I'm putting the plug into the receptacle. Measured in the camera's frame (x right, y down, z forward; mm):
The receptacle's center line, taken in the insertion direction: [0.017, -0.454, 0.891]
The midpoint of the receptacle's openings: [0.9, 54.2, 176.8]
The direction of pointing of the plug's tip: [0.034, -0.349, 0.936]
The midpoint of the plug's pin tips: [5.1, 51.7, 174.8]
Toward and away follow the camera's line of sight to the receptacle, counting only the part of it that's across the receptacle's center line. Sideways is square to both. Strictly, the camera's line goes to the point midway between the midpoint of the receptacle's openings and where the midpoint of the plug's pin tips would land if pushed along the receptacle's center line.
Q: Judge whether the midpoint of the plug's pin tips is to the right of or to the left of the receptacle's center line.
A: right
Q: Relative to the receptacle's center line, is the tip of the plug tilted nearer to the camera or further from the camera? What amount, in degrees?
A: 7 degrees further
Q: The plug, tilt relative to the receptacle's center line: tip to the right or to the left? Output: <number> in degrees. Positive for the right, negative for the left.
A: 1
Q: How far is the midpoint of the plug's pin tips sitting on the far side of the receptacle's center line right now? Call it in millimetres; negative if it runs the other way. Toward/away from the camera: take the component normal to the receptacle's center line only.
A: -3.1
